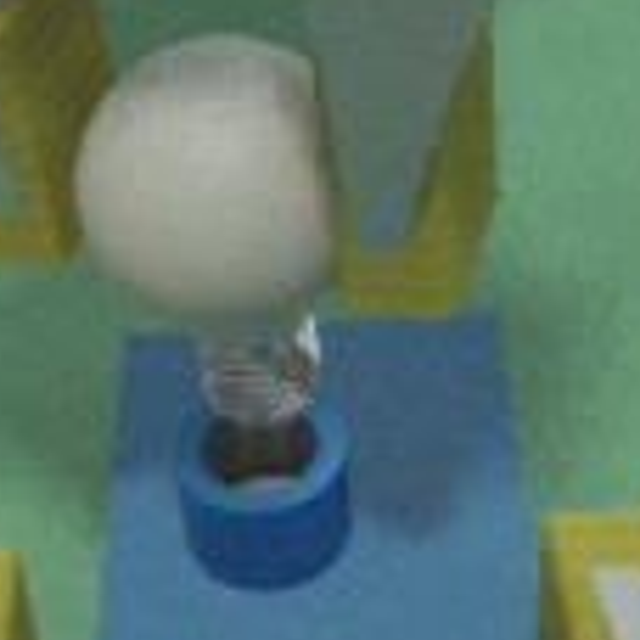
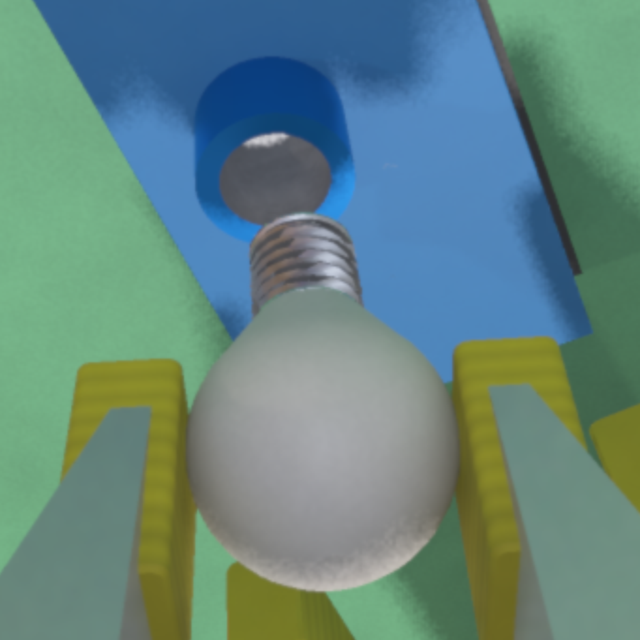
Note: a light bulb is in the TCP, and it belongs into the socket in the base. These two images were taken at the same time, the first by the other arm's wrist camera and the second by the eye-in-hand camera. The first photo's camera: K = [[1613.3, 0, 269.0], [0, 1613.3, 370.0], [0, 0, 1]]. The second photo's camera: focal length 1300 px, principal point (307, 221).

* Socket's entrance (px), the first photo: (258, 446)
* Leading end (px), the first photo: (263, 383)
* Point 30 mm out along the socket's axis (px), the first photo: (229, 226)
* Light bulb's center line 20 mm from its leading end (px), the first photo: (236, 245)
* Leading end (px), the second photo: (301, 248)
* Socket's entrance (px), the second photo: (275, 181)
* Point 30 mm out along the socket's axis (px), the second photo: (291, 354)
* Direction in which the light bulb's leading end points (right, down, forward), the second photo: [-0.08, -0.68, 0.73]
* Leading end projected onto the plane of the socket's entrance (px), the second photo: (294, 190)
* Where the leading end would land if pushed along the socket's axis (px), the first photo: (273, 459)
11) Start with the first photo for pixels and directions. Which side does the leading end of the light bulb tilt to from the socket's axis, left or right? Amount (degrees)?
Right, 2.7°
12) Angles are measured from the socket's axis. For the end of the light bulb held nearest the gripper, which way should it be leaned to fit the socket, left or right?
right
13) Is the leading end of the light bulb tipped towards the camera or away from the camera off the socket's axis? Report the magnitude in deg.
Away, 6.1°
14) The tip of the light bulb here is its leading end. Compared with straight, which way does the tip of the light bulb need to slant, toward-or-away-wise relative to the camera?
Toward the camera
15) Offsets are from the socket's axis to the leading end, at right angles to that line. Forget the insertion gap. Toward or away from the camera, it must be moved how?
Away from the camera
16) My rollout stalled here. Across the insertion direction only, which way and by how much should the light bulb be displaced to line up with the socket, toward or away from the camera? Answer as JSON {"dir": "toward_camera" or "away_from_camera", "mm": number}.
{"dir": "away_from_camera", "mm": 2}
